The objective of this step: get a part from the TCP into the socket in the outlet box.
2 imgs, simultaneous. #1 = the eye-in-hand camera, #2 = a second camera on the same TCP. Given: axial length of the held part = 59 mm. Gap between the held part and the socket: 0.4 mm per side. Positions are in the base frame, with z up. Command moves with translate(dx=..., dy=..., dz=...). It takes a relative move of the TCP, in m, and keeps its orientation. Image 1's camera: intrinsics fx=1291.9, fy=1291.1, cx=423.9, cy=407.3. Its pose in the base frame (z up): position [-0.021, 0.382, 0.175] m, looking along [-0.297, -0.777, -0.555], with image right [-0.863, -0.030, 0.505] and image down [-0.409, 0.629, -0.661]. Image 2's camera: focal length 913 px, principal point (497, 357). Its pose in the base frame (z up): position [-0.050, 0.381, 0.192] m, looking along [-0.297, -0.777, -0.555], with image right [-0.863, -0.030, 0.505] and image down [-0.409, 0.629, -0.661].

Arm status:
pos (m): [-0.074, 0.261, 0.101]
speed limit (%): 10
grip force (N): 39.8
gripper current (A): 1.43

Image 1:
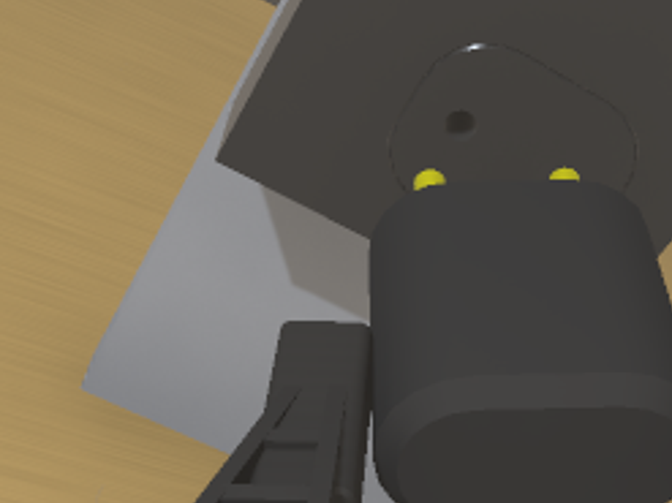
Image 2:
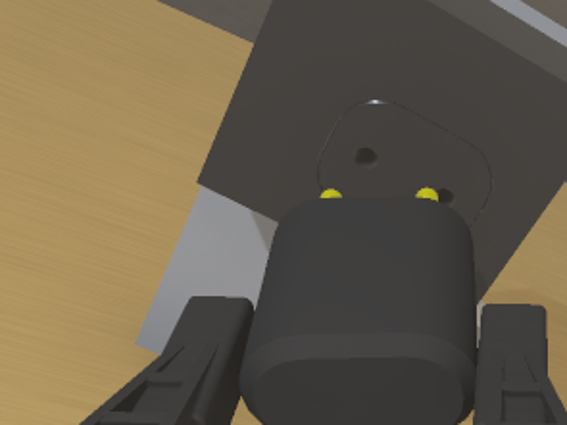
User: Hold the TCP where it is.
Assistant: translate(dx=0.000, dy=0.000, dz=0.000)
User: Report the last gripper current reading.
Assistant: 1.43 A
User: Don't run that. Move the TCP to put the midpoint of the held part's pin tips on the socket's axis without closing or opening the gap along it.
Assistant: translate(dx=-0.005, dy=0.000, dz=-0.003)
